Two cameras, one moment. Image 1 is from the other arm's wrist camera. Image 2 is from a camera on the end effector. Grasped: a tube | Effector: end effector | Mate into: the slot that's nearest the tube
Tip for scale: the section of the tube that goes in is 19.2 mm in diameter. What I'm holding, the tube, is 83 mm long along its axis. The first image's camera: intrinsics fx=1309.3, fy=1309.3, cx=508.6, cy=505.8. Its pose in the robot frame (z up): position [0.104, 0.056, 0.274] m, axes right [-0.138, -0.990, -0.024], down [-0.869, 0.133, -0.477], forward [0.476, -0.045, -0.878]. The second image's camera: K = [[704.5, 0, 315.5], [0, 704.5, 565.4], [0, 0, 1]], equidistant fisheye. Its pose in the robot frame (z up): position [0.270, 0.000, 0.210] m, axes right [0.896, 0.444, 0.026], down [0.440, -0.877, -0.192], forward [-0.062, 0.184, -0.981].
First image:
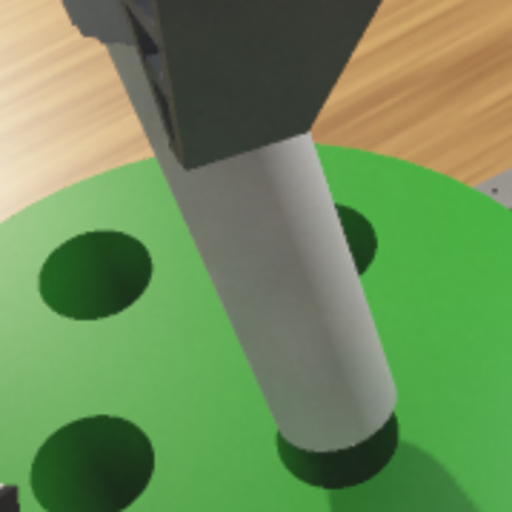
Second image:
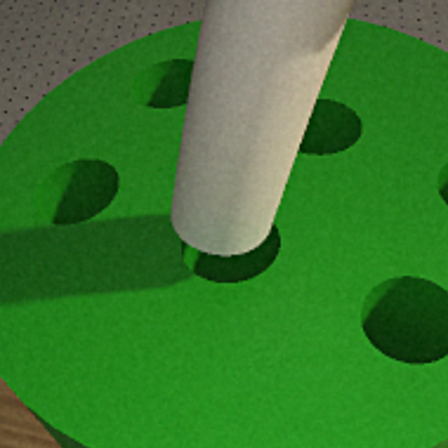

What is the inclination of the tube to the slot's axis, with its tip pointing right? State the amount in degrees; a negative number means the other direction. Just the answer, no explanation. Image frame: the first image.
5

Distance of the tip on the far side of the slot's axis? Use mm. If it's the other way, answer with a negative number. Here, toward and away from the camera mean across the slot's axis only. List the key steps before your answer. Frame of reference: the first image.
The first image: tip at (337, 408), slot at (337, 435)
The second image: tip at (220, 219), slot at (230, 243)
Let g be the gap along the axis, d the offset away from the first image's camera, and s the offset to the right in the first image
s ≈ 1.0 mm
In the first image it looks 4.0 mm out along the axis: 0.54 g + 0.84 d = 4.0
In the second image it looks 5.0 mm out along the axis: 0.61 g - 0.36 d - 0.7 s = 5.0
Solving: g = 8.8 mm, d = -0.9 mm
=> -0.9

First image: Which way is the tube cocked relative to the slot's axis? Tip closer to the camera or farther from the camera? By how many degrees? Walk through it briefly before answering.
If it were straight, the tube would be seen about 34° from end-on
It's seen about 46° from end-on
Its tail end leans 46 - 34 = 12° farther from the camera, so its tip points closer to the camera
=> 12 degrees closer

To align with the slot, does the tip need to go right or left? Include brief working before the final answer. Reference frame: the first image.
Tip at (337, 408), slot at (337, 435)
Gap along the axis ≈ 8.8 mm
Pushed straight in, it lands at (345, 438)
Its miss has a component of 6.3 px right
Scale that way ≈ 6.25 px/mm
Offset = 6.3 / 6.25 = 1.0 mm
=> left
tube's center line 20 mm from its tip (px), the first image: (300, 314)
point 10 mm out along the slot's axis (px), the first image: (328, 401)
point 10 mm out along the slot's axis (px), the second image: (226, 212)
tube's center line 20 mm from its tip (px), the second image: (238, 146)
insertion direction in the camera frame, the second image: [-0.03, 0.19, 0.98]
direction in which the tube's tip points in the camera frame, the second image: [-0.25, 0.20, 0.95]
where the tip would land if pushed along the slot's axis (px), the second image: (224, 246)
